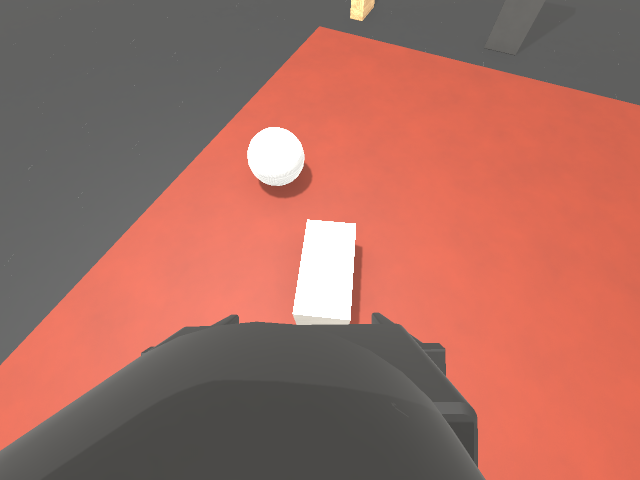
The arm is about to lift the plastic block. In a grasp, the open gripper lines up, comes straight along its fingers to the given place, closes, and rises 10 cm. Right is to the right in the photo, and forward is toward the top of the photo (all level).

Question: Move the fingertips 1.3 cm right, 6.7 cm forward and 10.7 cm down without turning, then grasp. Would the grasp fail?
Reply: No.
